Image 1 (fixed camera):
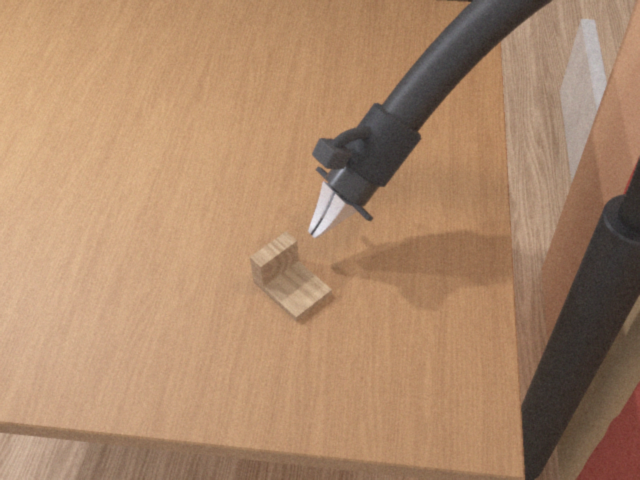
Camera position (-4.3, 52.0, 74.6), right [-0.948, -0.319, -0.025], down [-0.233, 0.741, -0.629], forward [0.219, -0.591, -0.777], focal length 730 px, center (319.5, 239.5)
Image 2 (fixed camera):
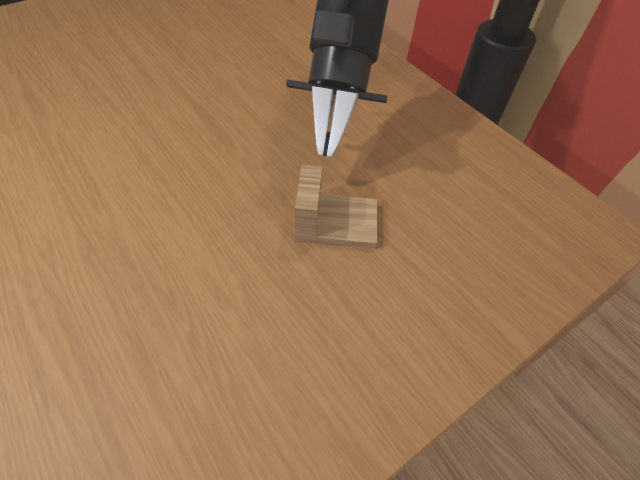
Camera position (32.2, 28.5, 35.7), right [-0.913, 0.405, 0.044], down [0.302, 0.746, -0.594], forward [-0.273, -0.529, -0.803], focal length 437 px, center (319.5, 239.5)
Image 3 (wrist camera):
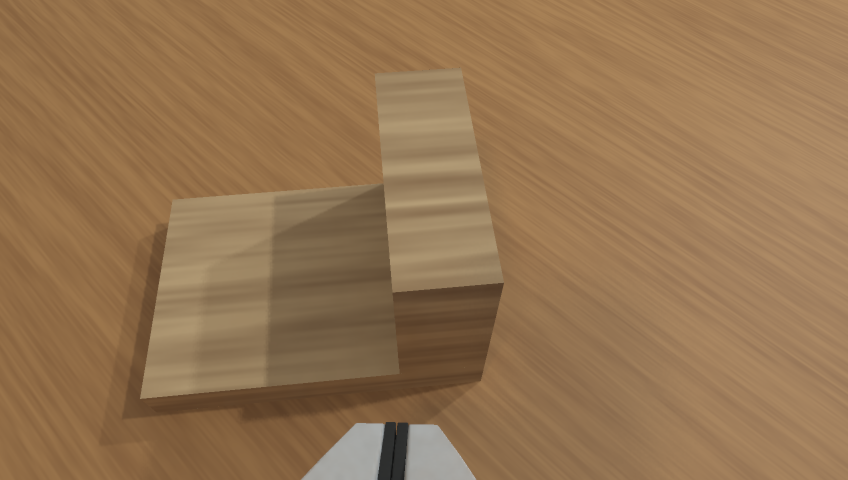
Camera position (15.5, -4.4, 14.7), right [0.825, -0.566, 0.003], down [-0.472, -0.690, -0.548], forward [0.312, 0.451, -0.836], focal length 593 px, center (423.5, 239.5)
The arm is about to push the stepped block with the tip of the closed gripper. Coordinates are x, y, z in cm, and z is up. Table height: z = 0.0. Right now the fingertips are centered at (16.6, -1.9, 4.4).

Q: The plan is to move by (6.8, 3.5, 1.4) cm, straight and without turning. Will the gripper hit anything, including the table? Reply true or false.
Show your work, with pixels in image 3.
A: Path of the gripper's tip: (396, 436) to (572, 97)
Height above the table: 4.4 cm to 5.8 cm
After 2.7 cm, a finger hits the stepped block at (437, 292).
Answer: true

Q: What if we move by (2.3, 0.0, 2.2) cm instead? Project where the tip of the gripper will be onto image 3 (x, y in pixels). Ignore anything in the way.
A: (519, 309)

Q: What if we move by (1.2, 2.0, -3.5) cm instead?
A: (396, 377)

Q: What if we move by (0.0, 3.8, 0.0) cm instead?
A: (293, 277)
